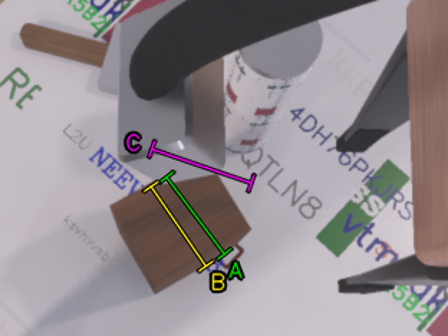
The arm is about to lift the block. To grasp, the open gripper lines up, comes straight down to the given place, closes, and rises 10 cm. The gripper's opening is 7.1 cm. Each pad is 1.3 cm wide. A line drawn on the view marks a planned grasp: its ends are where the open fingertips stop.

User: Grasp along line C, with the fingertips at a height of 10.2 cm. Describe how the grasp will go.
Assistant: The fingers miss it, and close on air.
